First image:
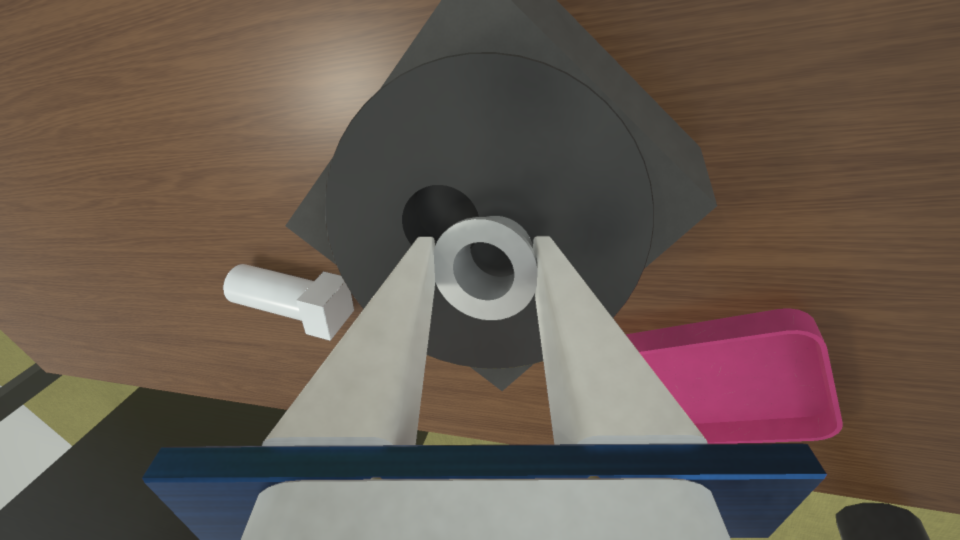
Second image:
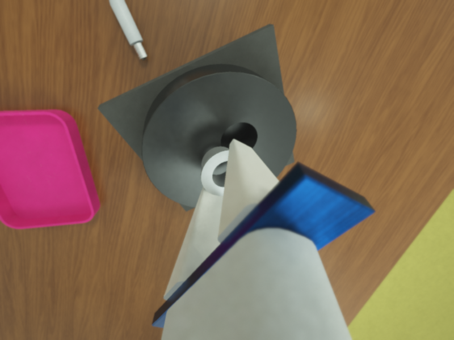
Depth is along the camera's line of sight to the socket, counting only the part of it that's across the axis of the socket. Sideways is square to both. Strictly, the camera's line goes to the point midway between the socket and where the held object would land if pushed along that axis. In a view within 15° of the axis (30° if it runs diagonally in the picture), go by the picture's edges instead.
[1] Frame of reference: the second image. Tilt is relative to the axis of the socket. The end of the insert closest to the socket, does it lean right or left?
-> It leans left.

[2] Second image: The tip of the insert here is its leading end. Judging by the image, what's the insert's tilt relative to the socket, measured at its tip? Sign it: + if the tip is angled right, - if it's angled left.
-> -8°

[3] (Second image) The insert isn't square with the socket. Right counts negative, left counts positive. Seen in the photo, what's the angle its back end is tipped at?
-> -8°

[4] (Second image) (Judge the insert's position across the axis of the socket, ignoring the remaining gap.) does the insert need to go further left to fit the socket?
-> no

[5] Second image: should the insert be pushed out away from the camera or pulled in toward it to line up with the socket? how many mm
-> pulled in toward the camera, 6.2 mm

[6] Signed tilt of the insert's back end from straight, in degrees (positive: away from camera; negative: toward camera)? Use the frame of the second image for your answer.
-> -7°

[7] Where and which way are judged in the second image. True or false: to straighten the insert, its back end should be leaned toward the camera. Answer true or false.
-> false

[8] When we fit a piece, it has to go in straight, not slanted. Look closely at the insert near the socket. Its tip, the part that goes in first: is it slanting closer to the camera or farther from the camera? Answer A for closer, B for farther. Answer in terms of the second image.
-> B
